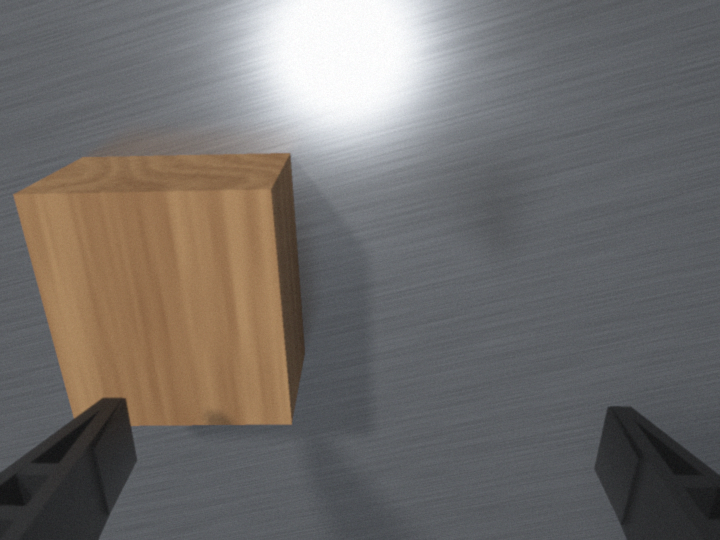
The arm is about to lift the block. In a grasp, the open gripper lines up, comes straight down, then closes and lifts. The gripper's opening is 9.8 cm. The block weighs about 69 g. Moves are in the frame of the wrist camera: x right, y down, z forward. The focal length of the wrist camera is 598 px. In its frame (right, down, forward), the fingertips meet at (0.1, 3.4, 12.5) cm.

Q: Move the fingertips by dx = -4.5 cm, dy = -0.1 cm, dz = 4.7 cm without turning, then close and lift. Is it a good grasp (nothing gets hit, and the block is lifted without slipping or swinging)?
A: Yes.
